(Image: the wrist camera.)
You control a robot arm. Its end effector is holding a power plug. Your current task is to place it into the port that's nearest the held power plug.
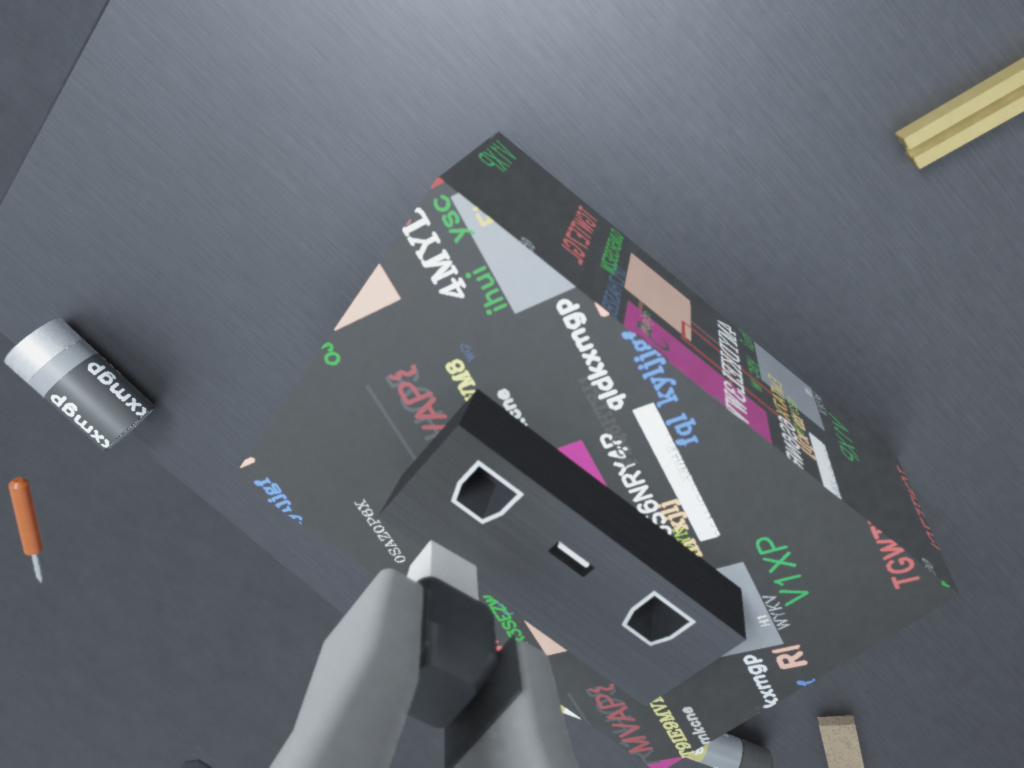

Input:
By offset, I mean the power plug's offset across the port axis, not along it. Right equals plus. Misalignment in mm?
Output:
-3 mm
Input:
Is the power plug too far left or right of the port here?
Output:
left
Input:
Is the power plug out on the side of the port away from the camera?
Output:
No
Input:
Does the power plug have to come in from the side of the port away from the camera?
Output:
No
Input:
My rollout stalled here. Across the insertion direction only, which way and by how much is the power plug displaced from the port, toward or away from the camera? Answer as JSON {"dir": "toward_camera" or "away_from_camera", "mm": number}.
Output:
{"dir": "toward_camera", "mm": 1}
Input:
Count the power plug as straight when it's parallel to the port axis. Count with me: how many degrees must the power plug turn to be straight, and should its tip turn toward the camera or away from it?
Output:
12 degrees, toward the camera.
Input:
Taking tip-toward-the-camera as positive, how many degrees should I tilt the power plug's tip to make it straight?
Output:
12 degrees
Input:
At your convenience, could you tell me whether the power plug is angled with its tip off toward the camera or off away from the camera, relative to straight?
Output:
Away
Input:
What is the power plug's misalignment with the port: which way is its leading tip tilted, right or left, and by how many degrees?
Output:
Left, 13 degrees
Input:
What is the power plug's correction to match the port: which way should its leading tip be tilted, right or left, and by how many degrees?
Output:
Right, 13 degrees
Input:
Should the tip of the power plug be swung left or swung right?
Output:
It should be swung right.
